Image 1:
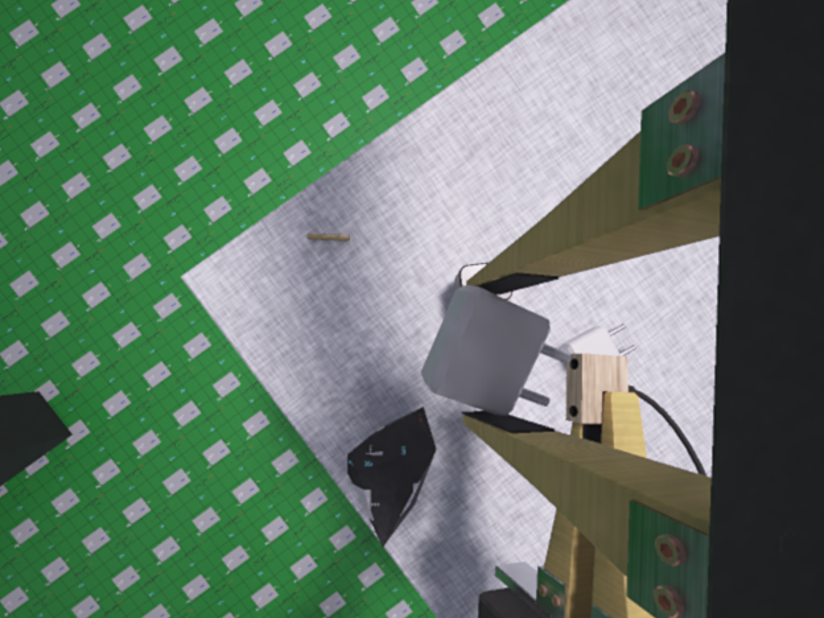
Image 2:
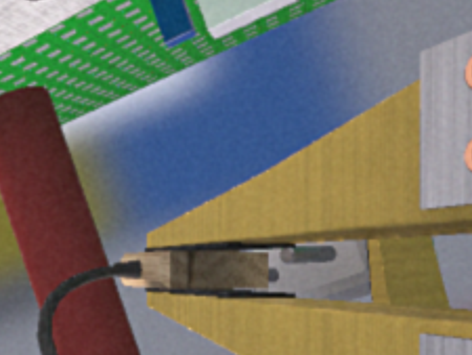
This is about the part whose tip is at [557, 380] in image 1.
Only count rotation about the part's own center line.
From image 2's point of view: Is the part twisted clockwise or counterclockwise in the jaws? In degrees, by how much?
Counterclockwise, 13.6°

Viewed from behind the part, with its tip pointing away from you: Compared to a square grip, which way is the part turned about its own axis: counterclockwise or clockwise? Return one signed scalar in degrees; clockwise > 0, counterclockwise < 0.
13.6
